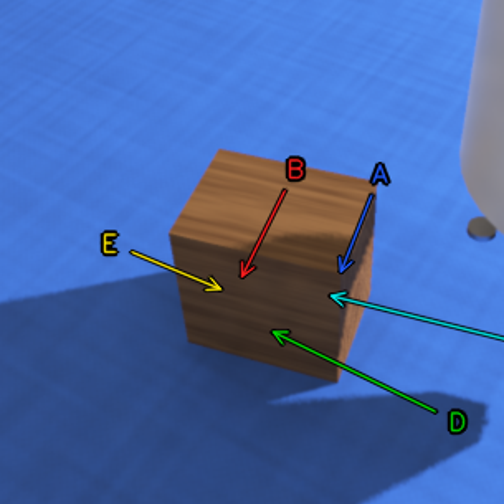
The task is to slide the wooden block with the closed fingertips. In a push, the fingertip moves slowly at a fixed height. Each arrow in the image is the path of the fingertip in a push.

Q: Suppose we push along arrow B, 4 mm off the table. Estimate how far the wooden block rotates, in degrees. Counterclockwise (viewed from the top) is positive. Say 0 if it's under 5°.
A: 53

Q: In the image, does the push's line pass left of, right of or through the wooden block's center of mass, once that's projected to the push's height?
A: Left of it

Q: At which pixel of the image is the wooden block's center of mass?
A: (278, 265)

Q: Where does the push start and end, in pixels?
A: From (284, 190) to (242, 276)
